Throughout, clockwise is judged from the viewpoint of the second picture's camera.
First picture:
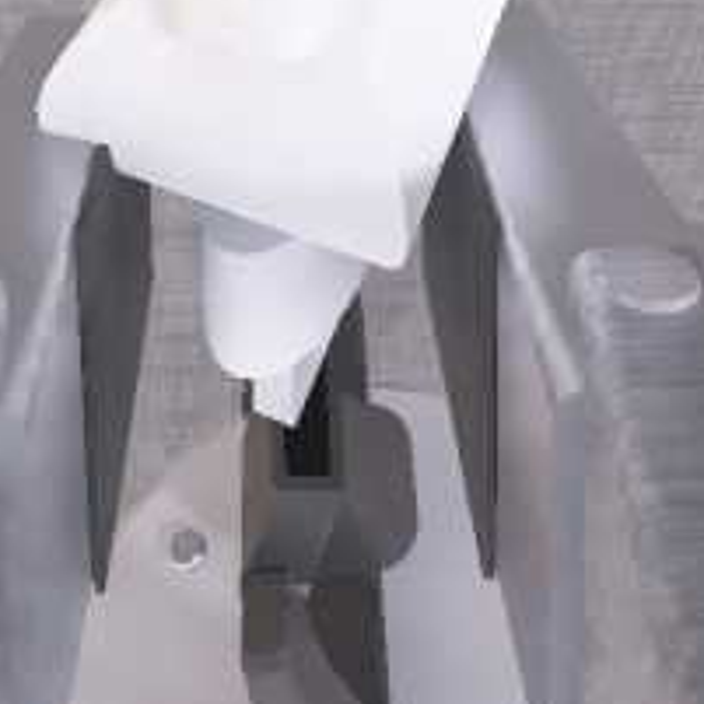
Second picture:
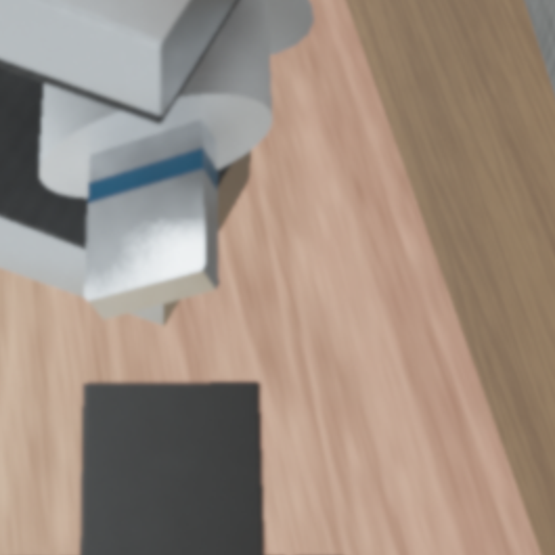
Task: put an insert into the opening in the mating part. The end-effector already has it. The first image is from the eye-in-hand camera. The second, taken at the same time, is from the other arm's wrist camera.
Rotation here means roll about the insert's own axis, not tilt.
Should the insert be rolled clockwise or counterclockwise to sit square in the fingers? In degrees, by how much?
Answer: Clockwise, 24.0 deg
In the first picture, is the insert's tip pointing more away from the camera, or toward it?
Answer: Away
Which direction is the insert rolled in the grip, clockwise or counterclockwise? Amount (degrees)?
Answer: Counterclockwise, 24.0 deg
